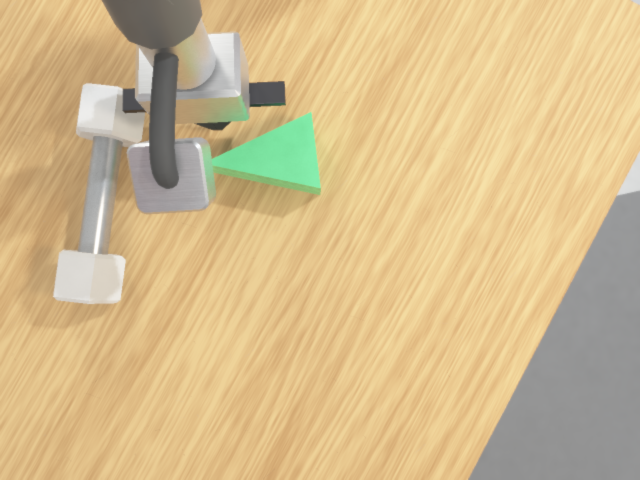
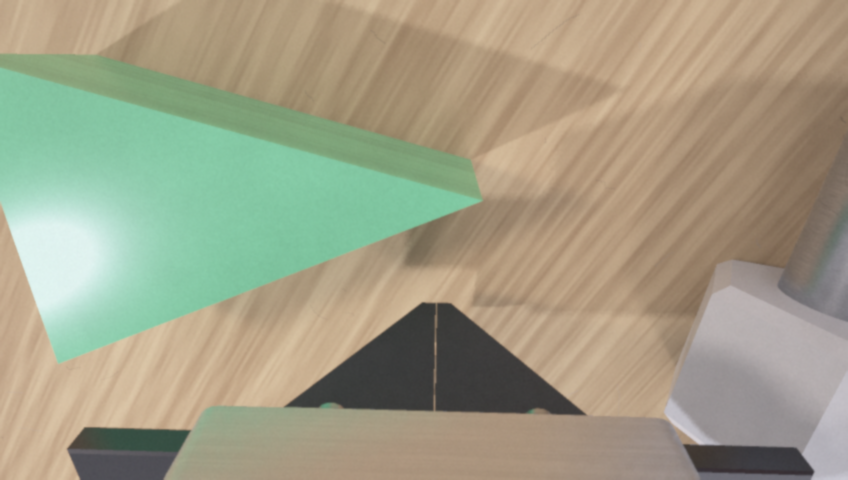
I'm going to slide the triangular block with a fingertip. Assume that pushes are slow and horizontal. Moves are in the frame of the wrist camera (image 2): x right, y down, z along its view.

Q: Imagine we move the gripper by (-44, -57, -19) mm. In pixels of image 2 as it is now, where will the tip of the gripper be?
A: (250, 93)

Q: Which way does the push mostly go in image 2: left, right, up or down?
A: up

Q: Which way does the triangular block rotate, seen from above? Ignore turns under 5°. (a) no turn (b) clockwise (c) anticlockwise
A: c
